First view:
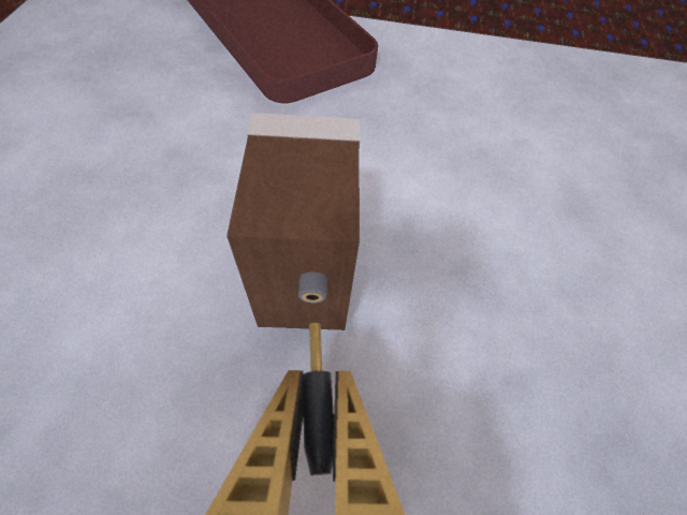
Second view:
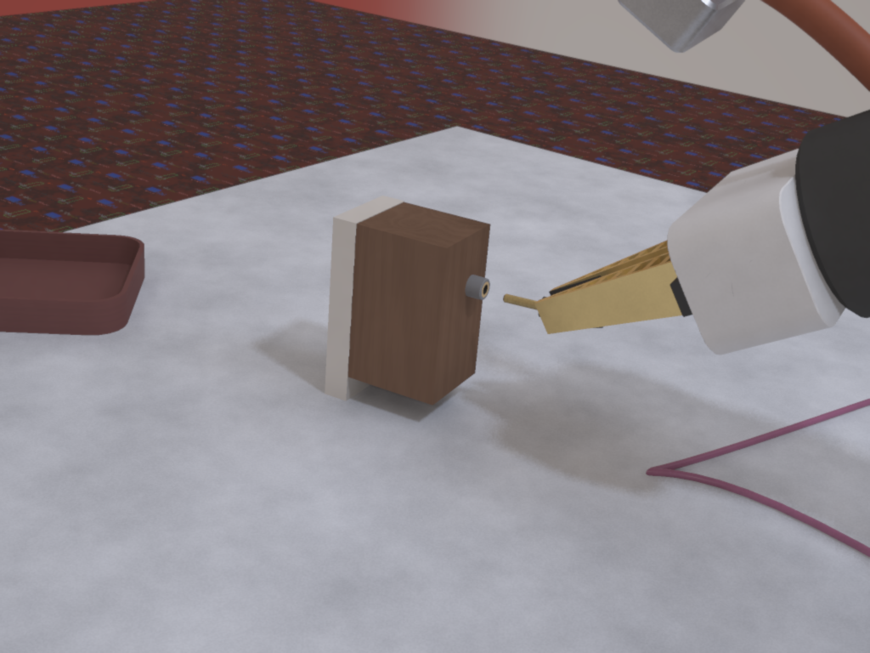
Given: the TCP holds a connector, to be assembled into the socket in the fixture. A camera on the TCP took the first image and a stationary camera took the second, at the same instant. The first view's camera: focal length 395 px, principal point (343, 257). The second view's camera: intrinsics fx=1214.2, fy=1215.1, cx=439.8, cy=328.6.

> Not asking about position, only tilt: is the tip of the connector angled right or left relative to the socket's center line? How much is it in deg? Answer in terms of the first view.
5° left
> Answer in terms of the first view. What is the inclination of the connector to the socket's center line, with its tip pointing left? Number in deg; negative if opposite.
5
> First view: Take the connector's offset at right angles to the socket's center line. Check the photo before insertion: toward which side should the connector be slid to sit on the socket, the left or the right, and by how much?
The left, 1.4 mm
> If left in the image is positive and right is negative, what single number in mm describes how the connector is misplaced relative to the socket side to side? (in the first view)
-1.4 mm
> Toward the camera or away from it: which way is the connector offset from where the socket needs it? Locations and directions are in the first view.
Away
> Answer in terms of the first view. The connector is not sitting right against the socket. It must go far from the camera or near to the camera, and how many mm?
Near to the camera, by 1.9 mm.
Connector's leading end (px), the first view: (314, 323)
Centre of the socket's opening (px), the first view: (312, 297)
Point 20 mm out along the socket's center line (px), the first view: (308, 351)
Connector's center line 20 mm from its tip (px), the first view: (317, 380)
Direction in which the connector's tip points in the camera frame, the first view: [-0.08, -0.85, 0.52]
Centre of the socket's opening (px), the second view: (485, 289)
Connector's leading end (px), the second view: (504, 297)
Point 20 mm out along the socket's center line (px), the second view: (525, 300)
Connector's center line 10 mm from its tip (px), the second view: (525, 302)
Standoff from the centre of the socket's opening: 9.1 mm
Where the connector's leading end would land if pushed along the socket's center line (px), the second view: (486, 292)
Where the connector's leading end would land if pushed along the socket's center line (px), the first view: (316, 299)
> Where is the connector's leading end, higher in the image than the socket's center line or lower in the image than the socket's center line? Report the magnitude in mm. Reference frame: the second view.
1.2 mm lower
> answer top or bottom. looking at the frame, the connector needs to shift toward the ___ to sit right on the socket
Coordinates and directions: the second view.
top
